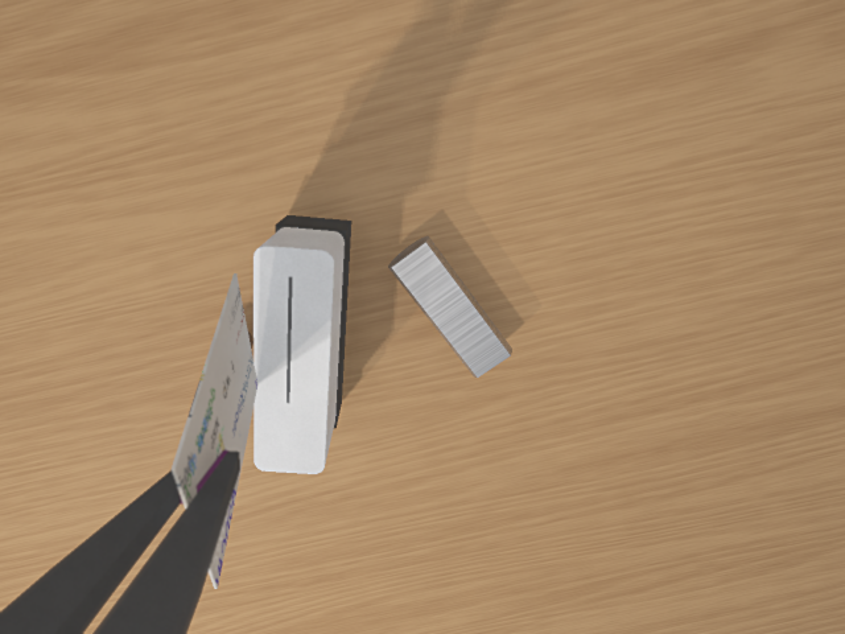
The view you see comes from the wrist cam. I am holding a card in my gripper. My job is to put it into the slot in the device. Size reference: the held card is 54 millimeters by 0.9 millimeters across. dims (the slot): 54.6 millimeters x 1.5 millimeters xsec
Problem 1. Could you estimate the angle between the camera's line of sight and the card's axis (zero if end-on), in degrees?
39°
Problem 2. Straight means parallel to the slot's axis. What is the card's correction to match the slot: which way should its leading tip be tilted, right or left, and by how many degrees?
Right, 4 degrees
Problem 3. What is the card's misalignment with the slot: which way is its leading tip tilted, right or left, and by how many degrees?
Left, 4 degrees
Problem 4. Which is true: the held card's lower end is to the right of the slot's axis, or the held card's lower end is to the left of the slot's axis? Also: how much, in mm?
Left, 13.9 mm
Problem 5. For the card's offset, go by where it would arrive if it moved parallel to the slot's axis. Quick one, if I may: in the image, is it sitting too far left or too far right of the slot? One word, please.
left
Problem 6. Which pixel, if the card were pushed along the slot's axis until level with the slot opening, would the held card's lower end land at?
[252, 325]
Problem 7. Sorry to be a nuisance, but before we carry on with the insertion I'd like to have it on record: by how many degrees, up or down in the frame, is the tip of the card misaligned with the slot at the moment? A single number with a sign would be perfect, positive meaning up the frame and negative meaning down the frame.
+18°
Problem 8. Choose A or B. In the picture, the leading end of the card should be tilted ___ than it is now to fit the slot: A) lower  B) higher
A
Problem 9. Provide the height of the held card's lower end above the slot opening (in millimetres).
8.3 mm
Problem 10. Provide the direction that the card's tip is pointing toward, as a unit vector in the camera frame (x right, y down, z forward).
[-0.09, -0.60, 0.80]
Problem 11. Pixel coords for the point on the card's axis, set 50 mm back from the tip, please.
[222, 431]
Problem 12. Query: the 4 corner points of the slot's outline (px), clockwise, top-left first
[288, 278], [292, 278], [289, 401], [286, 401]
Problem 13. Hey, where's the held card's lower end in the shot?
[247, 332]
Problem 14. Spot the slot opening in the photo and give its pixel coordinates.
[289, 342]
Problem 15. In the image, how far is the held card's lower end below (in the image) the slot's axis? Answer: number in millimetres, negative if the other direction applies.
-7.5
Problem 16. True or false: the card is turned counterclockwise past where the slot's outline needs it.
True
